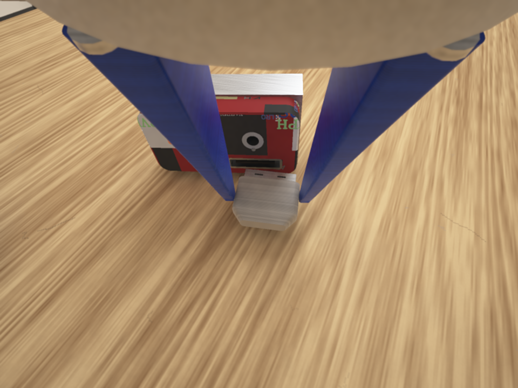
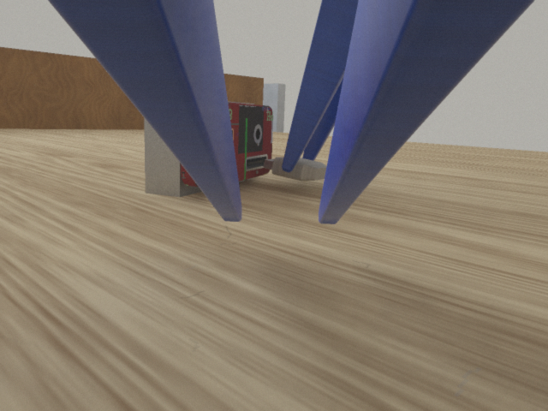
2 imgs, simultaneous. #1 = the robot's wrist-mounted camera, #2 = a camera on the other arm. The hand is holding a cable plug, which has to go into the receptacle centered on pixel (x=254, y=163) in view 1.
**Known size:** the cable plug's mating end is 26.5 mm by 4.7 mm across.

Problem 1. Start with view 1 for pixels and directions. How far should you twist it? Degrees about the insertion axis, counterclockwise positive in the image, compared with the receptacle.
+3
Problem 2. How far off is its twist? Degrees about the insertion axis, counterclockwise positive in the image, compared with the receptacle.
-3
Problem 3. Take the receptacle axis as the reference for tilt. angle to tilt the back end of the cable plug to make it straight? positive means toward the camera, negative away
+7°
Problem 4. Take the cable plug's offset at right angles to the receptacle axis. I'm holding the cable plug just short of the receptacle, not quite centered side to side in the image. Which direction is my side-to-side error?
Rightward.
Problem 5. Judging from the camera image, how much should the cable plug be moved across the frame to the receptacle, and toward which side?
9.0 mm toward the left
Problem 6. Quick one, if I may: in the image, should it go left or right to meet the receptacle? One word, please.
left
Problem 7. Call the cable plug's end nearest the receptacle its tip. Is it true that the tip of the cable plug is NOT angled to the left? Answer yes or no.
yes
